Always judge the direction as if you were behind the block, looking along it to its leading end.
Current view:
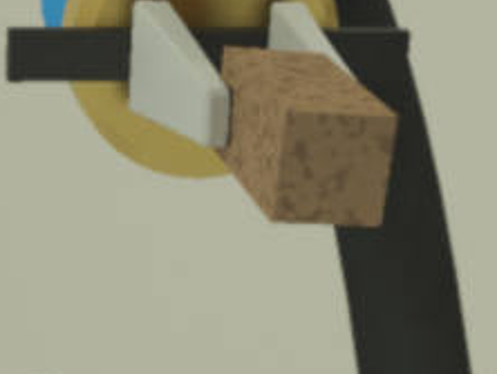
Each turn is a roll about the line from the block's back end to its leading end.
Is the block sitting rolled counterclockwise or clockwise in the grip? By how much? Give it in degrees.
counterclockwise, 3.7°

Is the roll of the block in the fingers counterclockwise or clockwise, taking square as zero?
counterclockwise
